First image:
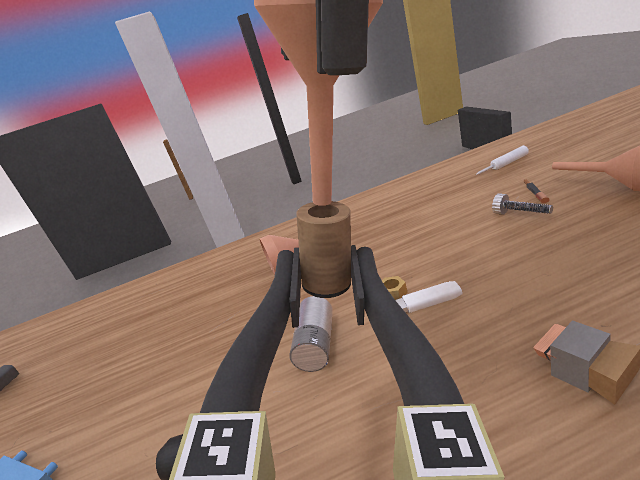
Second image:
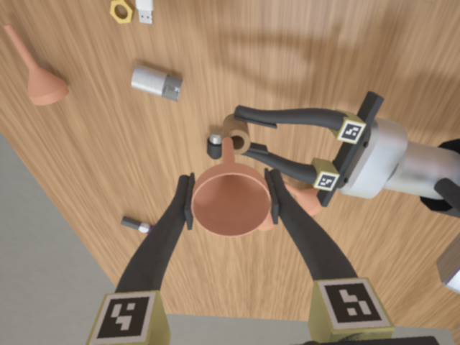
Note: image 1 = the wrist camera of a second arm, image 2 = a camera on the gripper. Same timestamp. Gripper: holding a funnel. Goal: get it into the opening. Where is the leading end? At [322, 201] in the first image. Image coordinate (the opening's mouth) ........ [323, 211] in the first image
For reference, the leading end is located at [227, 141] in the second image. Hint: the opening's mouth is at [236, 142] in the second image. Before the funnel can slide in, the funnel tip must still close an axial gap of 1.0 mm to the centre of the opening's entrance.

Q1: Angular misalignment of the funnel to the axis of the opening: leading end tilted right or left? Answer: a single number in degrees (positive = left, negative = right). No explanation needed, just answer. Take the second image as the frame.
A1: 1
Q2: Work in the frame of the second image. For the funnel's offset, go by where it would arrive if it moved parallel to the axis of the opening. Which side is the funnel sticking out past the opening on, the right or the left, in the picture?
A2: left
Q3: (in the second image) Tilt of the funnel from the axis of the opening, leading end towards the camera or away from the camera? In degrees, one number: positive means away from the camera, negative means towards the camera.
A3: 1
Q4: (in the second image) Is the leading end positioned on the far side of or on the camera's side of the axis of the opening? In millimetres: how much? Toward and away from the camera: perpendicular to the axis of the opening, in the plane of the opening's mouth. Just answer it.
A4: camera's side, 1.6 mm
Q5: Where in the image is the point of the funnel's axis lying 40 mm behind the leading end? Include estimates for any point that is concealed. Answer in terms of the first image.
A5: [320, 94]
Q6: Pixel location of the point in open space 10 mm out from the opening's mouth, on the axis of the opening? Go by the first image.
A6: [322, 186]
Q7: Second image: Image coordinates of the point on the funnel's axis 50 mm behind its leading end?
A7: [229, 178]
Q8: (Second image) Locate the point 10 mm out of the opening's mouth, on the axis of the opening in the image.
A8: [236, 149]
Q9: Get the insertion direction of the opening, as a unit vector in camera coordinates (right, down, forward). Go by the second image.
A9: [-0.01, -0.52, 0.85]
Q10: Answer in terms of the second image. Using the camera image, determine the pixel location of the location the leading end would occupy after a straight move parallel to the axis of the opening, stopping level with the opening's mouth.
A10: [227, 141]
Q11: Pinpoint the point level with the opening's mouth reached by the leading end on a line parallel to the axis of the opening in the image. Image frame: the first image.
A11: [322, 203]
